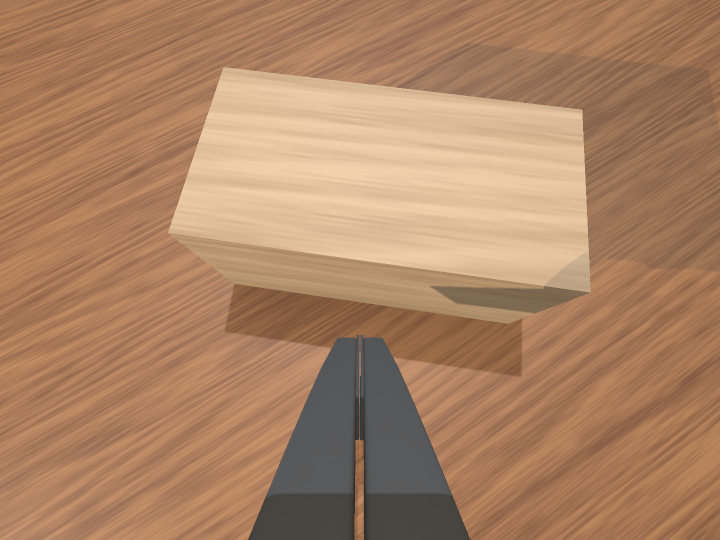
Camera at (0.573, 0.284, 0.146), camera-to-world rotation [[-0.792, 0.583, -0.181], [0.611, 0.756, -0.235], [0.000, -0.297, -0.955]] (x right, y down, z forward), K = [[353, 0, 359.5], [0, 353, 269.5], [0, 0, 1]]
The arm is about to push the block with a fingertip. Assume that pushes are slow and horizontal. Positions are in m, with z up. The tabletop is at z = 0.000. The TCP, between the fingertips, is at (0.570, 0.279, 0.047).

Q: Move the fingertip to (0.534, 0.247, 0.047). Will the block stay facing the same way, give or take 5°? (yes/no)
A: yes
